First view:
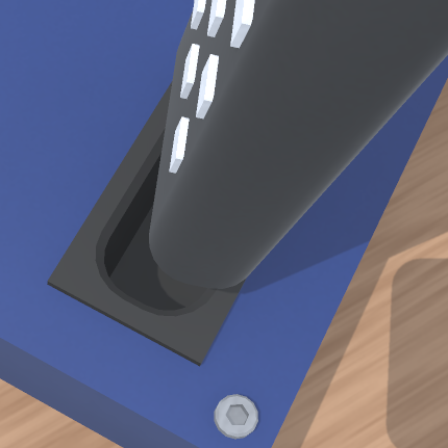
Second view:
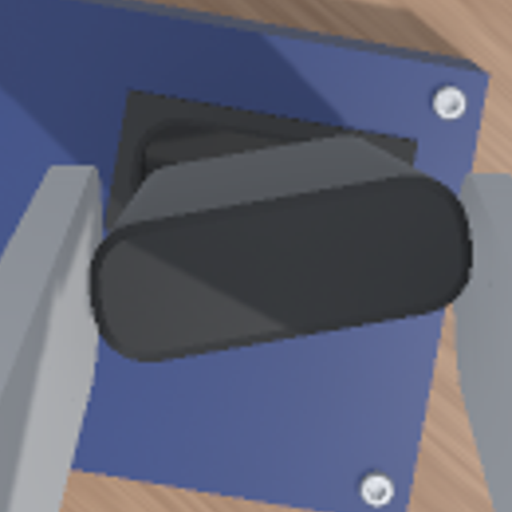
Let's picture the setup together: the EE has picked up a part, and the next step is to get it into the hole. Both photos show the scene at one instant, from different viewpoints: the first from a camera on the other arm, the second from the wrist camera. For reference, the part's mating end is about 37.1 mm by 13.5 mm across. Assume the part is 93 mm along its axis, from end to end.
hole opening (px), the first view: (203, 182)
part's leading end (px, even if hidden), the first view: (213, 154)
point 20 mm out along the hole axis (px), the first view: (228, 103)
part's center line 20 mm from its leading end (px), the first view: (260, 70)
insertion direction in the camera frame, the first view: [-0.04, 0.38, 0.92]
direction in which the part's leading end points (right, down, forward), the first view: [-0.14, 0.34, 0.93]
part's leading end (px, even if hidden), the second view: (261, 194)
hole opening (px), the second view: (260, 185)
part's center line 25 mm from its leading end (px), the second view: (265, 208)
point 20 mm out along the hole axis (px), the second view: (262, 210)
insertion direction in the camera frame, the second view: [-0.02, -0.06, 1.00]
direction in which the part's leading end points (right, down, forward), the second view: [-0.02, 0.04, 1.00]
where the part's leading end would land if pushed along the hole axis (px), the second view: (260, 185)
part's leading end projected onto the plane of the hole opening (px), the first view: (203, 183)
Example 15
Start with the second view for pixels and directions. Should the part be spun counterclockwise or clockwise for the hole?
Clockwise
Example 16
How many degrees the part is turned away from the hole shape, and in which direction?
20° counterclockwise
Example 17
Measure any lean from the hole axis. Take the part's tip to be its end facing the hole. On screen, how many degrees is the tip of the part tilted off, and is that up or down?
6°, down
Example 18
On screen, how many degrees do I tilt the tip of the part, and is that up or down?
6°, up
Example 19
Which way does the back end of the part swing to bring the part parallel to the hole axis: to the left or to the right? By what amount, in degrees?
0°
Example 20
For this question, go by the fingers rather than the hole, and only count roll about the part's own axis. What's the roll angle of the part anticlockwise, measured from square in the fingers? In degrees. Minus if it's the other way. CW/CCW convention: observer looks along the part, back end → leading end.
11
